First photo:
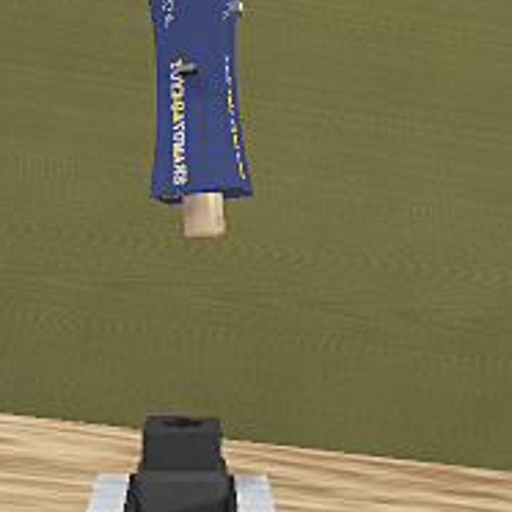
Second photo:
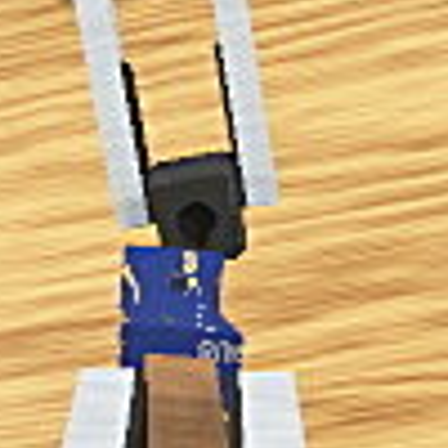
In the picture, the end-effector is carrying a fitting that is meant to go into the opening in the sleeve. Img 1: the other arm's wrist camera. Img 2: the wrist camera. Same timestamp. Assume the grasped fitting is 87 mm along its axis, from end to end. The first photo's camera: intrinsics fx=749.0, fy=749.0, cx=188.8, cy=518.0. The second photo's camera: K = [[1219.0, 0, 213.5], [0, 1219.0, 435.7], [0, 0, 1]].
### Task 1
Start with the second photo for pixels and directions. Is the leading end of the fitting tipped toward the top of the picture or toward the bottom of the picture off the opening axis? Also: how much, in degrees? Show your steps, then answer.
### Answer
Leading end at [170, 271]
50 mm back along its center line: [179, 364]
If it were straight, that would be at [155, 353]
The difference has a component of 11.4 px toward the bottom of the picture
At about 6.4 px/mm, that's 11.4 / 6.4 = 1.8 mm
Its back end leans asin(1.8 / 50) = 2° that way, so its leading end points toward the top of the picture
Final answer: 2 degrees up
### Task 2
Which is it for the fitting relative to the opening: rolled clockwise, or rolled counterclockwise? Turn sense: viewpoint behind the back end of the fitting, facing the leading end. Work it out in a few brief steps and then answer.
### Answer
Across its leading end, its midline runs from [149, 269] to [191, 273]
Matched to the opening, that would run from [150, 275] to [190, 267]
So it's rolled about 17° clockwise
Final answer: clockwise
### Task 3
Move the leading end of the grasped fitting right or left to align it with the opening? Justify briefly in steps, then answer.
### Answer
Leading end at [170, 271], opening at [196, 222]
Gap along the axis ≈ 37.3 mm
Pushed straight in, it lands at [178, 229]
Its miss has a component of 18.4 px left
Scale that way ≈ 4.65 px/mm
Offset = 18.4 / 4.65 = 4.0 mm
Final answer: right
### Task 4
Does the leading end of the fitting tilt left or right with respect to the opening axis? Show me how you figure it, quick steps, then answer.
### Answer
Leading end at [170, 271]
50 mm back along its center line: [179, 364]
If it were straight, that would be at [155, 353]
The difference has a component of 23.3 px right
At about 6.72 px/mm, that's 23.3 / 6.72 = 3.5 mm
Its back end leans asin(3.5 / 50) = 4° that way, so its leading end points left
Final answer: left
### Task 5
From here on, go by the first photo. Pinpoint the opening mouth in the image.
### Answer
[182, 423]
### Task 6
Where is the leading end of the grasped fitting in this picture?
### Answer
[204, 234]
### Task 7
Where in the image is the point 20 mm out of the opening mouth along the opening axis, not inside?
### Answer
[182, 325]
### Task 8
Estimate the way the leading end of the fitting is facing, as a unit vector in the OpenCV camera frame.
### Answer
[0.05, 0.97, 0.25]
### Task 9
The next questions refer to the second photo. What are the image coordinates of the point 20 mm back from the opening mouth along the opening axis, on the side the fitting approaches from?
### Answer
[194, 243]
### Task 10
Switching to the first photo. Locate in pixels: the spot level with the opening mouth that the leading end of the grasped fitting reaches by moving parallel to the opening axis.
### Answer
[202, 423]
